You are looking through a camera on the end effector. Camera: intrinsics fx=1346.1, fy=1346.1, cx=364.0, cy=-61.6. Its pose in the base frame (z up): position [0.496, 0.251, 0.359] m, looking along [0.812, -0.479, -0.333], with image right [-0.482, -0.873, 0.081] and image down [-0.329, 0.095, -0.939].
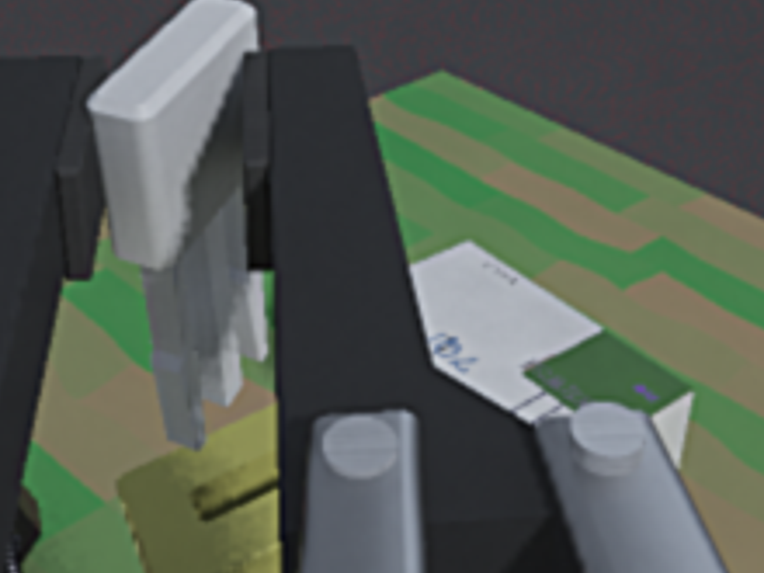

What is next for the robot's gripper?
Swing the gripped buckle's back end 5 degrees left and 3 degrees away from the camera, pivoting on its tip. Turn it 40 degrees clockwise, as seen from its back end. Move the gripped buckle 0.0034 m right and 0.0021 m toward the camera. Then push it straight in.

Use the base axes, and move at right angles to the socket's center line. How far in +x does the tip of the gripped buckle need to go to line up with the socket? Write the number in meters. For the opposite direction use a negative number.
-0.0028

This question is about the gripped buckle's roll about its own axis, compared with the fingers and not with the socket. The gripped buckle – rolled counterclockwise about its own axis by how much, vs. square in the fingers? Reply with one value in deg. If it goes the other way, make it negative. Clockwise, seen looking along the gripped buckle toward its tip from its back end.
-29

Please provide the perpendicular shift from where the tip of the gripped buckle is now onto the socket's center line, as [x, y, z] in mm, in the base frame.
[-2.8, -2.7, 0.7]

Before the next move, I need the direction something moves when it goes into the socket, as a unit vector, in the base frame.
[0.00, -0.26, -0.97]

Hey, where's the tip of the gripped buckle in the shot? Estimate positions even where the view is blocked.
(218, 393)

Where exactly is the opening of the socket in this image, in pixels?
(270, 471)

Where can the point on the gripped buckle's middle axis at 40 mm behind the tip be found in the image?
(180, 98)

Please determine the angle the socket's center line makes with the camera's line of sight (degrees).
43 degrees

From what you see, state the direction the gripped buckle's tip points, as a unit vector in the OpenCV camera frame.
[0.04, 0.88, 0.47]

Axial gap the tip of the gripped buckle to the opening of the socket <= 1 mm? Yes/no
No

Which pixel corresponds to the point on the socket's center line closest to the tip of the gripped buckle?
(251, 397)

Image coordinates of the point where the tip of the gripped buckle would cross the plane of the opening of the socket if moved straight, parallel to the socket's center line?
(238, 467)

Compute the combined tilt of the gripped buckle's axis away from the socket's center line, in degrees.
6 degrees
